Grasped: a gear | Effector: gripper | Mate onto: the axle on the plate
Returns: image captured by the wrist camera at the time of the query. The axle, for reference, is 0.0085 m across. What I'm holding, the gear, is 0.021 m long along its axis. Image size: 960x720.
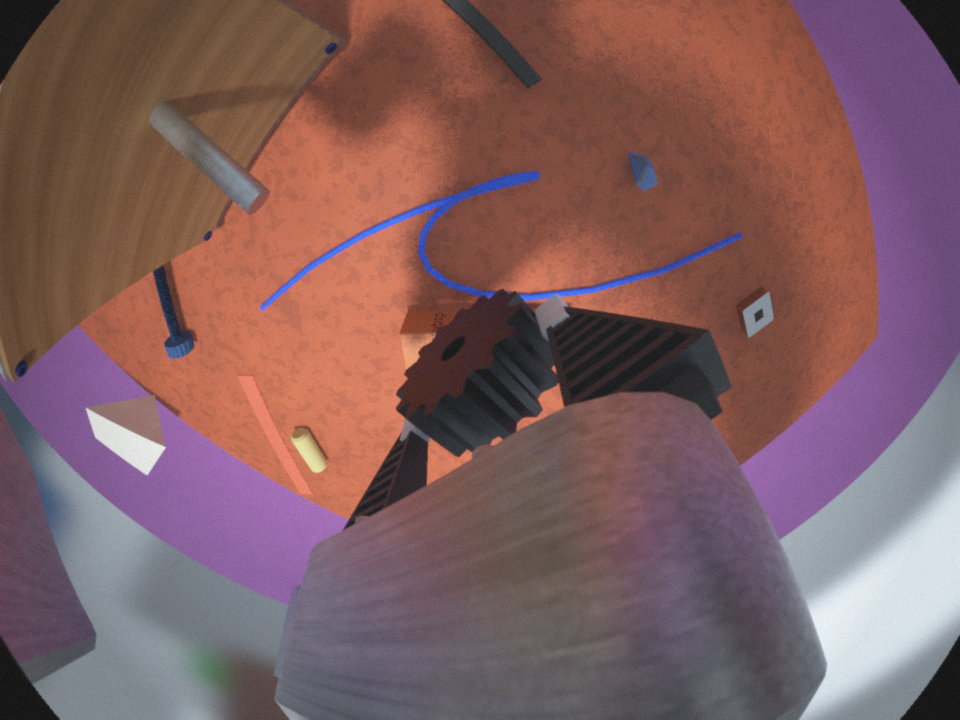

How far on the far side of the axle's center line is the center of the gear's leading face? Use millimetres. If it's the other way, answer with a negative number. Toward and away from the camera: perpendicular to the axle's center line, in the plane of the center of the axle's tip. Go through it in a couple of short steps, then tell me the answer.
Leading end at [452, 348], axle at [258, 202]
Gap along the axis ≈ 70.3 mm
Pushed straight on, it lands at [271, 192]
Its miss has a component of 3.1 px farther from the camera
Scale that way ≈ 1.14 px/mm
Offset = 3.1 / 1.14 = 2.7 mm
So: +2.7

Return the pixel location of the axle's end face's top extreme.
[269, 190]

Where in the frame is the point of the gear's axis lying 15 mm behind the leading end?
[484, 379]

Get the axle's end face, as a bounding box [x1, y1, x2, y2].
[247, 189, 269, 215]

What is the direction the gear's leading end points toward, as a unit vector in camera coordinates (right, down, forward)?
[-0.64, -0.64, -0.43]

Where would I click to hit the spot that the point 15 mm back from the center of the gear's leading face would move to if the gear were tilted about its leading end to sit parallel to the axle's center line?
[486, 377]
